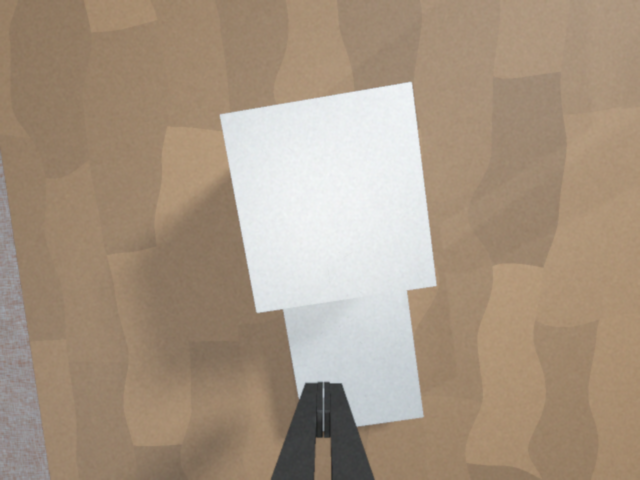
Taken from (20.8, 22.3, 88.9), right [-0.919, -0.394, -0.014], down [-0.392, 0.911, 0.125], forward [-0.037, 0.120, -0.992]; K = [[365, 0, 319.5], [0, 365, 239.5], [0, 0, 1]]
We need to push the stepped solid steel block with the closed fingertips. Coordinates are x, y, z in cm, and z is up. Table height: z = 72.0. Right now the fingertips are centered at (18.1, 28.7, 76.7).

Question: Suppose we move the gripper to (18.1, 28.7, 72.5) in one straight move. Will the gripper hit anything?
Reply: Yes.

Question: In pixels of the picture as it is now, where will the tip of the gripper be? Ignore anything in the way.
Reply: (323, 344)

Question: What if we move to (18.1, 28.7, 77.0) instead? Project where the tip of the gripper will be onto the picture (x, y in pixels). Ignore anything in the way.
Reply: (323, 397)

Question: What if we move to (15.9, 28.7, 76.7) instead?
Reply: (379, 416)

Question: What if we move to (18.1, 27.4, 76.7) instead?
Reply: (338, 359)

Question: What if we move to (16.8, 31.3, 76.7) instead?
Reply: (328, 466)

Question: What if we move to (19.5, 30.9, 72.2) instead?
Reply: (279, 369)

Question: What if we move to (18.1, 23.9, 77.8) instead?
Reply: (384, 277)
